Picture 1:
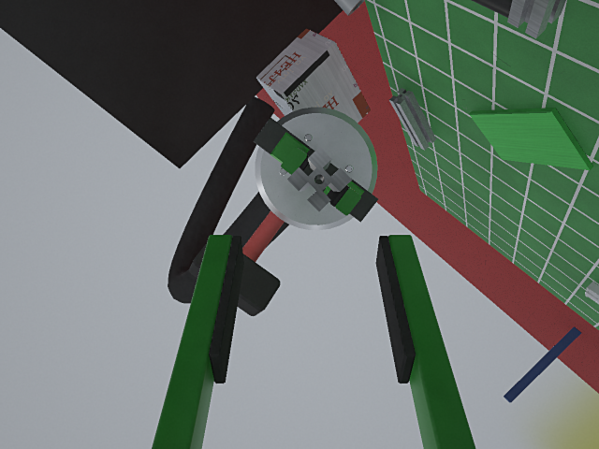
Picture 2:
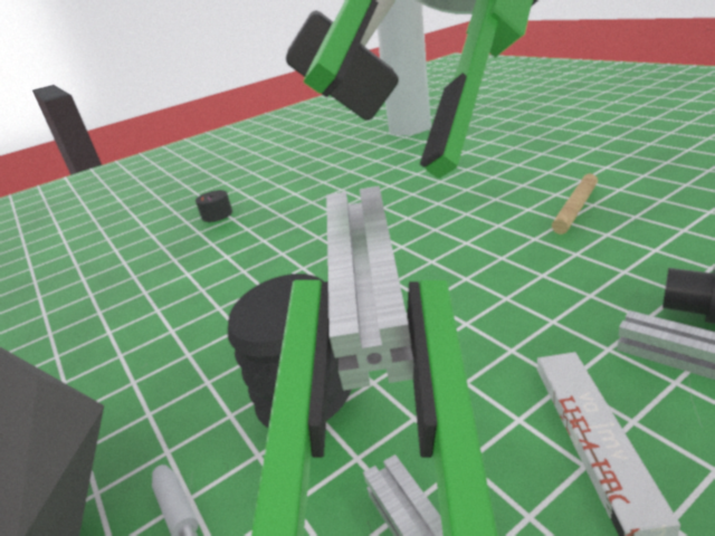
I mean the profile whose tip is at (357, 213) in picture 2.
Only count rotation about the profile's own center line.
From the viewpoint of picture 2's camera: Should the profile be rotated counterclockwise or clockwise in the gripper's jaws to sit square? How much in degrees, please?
Clockwise, 9 degrees
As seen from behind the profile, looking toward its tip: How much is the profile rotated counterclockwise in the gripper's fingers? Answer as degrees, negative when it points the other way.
9
